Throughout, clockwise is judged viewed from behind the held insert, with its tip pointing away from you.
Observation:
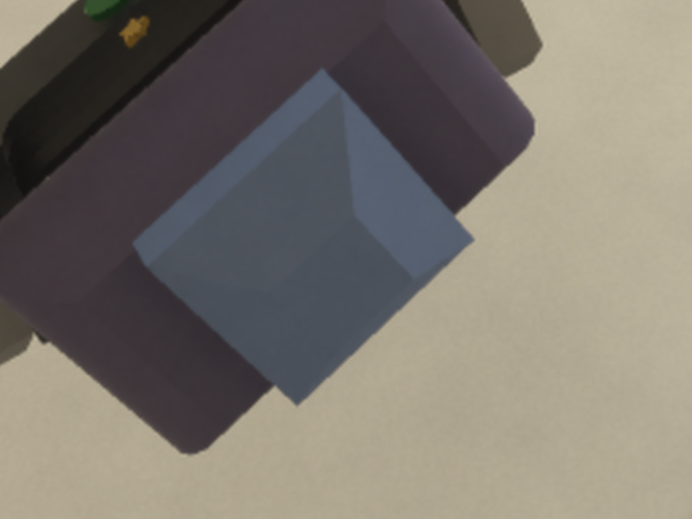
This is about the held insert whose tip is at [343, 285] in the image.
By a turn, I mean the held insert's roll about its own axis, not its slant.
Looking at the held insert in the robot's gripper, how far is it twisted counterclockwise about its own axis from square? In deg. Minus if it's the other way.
-16
